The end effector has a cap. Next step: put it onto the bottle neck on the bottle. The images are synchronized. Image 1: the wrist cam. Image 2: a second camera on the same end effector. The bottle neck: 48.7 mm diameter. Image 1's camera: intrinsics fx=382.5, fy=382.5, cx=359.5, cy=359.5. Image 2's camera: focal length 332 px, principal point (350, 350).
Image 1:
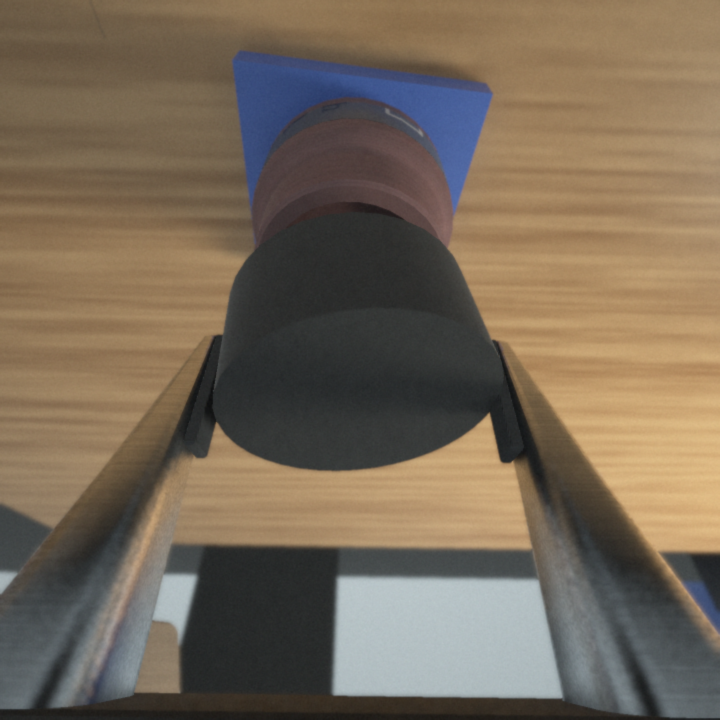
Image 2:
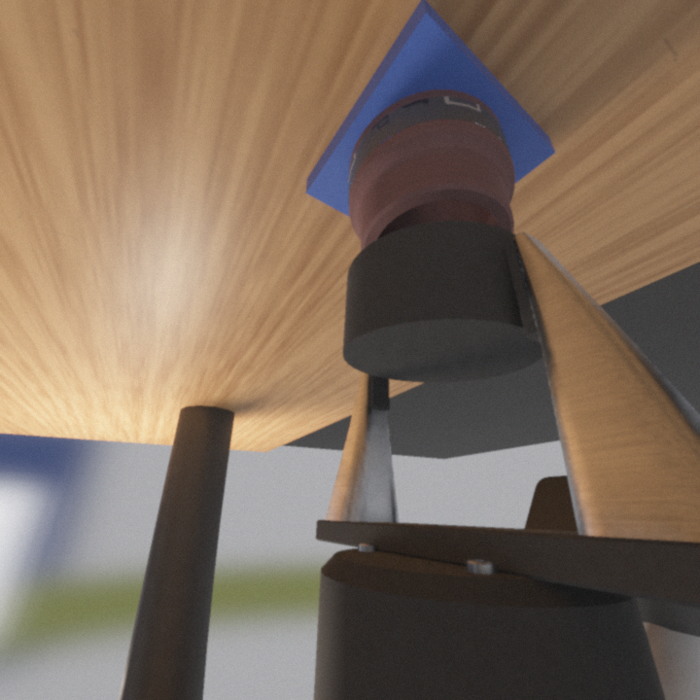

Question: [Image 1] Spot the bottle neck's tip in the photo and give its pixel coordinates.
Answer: (351, 276)

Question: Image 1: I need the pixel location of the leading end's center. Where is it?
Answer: (349, 319)

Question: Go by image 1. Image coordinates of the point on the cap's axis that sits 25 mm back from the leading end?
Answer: (361, 409)

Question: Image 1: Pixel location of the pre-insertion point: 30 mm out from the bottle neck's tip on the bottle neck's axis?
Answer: (347, 370)

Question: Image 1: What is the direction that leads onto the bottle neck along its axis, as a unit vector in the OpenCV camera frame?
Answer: [0.01, -0.77, 0.63]

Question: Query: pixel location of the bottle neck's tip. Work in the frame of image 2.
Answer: (434, 250)

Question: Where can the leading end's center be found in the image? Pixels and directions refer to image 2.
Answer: (434, 280)

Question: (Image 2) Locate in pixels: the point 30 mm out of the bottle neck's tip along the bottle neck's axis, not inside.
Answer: (446, 329)

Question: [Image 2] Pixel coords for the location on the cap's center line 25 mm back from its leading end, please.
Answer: (437, 357)

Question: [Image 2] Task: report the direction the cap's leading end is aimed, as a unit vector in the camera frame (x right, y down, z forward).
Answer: [0.05, -0.94, 0.33]

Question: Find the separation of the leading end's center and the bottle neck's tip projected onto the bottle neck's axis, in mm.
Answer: 13.2 mm

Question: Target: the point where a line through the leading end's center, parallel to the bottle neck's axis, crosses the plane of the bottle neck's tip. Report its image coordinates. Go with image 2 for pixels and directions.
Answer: (429, 248)

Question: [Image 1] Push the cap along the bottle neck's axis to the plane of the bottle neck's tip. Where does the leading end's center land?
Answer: (351, 282)

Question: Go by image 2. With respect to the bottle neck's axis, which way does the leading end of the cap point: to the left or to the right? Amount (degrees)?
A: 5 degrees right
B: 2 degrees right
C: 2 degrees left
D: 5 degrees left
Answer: A

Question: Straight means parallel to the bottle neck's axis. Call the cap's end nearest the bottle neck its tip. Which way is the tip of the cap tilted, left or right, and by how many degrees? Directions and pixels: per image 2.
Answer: Right, 5 degrees

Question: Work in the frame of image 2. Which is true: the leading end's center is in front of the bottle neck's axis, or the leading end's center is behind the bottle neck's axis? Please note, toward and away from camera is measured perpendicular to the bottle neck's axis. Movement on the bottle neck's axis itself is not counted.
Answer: in front

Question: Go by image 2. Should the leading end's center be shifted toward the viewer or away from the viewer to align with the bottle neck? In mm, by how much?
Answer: away, 1.4 mm

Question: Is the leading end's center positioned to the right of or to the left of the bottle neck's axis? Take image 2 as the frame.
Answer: left

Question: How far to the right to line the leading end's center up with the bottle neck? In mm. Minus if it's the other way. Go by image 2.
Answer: 1.3

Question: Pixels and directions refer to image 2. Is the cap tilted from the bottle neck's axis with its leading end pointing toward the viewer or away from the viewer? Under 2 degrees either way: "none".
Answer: toward

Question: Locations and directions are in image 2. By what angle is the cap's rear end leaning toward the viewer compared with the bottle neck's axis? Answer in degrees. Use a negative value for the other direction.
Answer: -5
